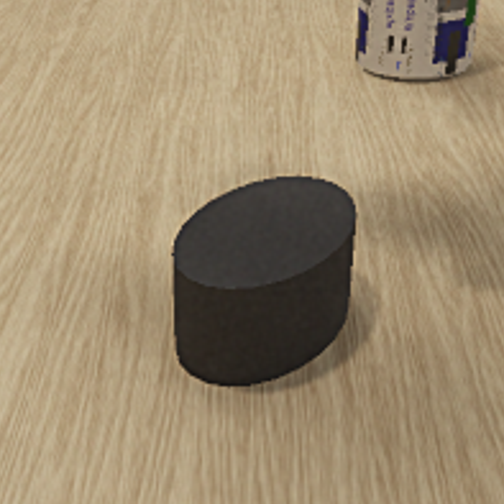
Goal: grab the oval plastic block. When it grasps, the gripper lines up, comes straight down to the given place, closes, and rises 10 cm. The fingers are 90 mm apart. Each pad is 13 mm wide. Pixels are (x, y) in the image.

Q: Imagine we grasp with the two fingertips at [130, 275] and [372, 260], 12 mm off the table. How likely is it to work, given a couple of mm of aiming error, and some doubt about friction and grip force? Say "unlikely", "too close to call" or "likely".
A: too close to call
